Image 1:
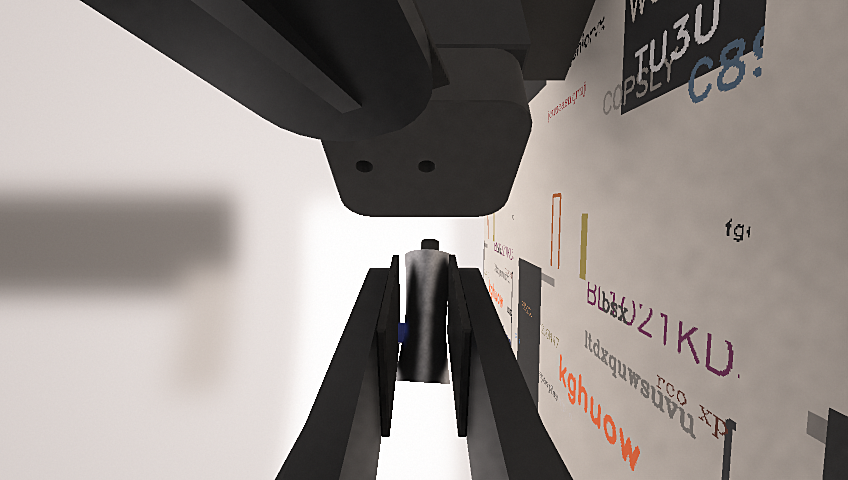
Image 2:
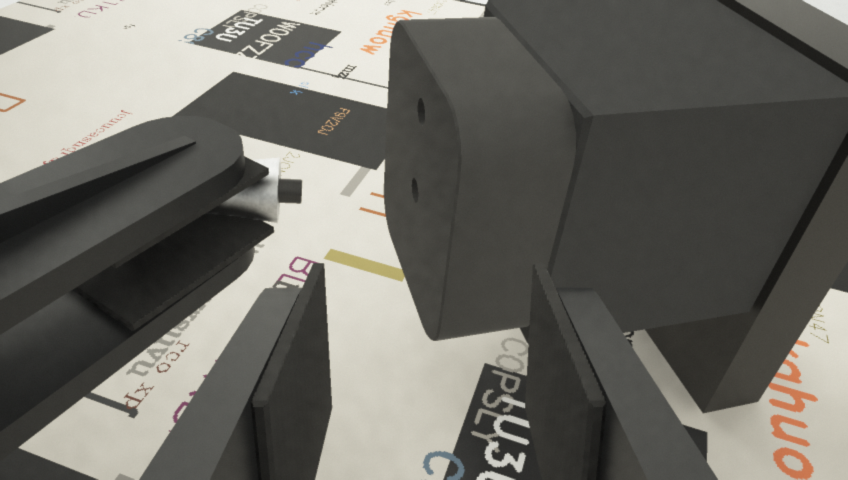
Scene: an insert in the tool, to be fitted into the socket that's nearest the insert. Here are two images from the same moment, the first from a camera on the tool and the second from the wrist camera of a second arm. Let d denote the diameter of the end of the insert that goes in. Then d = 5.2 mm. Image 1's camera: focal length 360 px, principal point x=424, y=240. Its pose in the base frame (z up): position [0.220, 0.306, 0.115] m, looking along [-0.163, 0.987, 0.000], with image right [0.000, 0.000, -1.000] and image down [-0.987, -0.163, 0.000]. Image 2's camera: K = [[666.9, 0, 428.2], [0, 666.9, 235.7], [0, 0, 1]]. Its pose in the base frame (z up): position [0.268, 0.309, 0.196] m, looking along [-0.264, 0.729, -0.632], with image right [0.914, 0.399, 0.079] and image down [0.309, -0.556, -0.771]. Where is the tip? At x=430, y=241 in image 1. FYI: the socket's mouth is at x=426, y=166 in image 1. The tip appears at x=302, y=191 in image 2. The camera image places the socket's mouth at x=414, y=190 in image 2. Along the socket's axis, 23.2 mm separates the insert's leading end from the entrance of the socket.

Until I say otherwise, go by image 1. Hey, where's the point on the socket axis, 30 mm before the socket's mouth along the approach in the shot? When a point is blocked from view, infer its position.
x=427, y=255

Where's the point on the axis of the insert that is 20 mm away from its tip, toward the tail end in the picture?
x=426, y=313

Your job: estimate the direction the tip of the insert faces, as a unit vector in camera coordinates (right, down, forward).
[0.06, -0.93, 0.35]

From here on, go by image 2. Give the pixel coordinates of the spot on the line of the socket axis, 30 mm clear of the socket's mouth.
x=270, y=204

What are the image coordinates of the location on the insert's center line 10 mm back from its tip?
x=252, y=189

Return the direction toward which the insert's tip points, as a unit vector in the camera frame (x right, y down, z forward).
[0.98, 0.04, 0.18]

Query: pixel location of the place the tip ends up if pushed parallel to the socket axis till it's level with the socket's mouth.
x=409, y=181

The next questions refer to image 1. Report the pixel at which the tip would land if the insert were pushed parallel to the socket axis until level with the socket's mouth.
x=429, y=176

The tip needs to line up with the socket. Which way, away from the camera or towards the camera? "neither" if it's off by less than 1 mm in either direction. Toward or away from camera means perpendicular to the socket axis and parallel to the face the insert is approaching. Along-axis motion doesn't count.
towards

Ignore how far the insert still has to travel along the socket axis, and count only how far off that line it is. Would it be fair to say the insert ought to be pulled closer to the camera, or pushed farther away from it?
pulled

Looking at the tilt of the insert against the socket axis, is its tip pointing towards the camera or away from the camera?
towards

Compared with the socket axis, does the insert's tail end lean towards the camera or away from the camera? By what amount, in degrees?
9° away
